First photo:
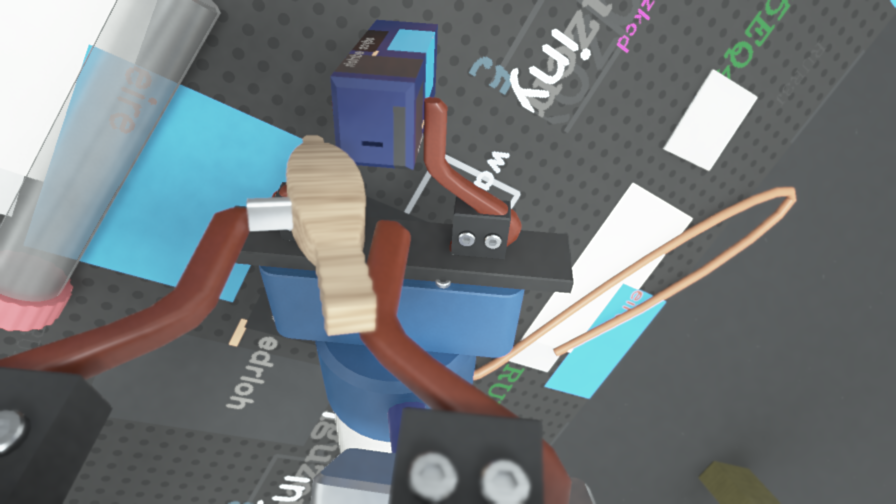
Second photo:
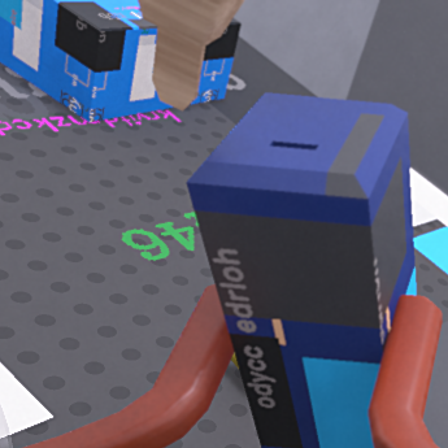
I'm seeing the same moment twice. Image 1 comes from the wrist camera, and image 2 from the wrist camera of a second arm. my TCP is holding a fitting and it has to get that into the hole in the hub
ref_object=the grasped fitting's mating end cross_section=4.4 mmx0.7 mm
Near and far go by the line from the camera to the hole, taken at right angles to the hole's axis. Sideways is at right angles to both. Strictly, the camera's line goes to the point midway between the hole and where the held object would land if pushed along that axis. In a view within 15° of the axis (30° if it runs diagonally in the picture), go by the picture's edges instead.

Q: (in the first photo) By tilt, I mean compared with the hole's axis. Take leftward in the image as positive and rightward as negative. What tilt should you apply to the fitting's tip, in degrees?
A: -17°
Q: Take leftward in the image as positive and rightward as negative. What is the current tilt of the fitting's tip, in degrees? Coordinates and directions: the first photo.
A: 17°
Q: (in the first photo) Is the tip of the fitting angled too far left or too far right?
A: Too far left
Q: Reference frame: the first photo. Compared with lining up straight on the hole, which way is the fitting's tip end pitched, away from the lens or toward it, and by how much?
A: Away from the lens, 12°
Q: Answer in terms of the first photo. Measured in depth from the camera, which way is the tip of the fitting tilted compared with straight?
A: Away from the camera
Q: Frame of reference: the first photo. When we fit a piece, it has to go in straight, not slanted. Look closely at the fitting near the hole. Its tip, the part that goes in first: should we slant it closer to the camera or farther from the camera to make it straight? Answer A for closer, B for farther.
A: A
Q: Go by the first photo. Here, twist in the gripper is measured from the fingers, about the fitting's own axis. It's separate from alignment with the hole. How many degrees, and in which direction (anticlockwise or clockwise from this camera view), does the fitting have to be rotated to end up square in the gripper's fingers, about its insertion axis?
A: 4°, anticlockwise
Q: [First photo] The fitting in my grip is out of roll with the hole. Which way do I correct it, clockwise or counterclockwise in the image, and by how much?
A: Counterclockwise, by 4°.
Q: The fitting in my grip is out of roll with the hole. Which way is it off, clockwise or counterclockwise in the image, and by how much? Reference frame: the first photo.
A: Clockwise, by 4°.
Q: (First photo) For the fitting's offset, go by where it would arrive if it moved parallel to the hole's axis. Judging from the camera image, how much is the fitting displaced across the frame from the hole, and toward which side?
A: 12 mm toward the left
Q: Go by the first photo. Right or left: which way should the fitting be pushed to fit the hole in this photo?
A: It should be pushed to the right.
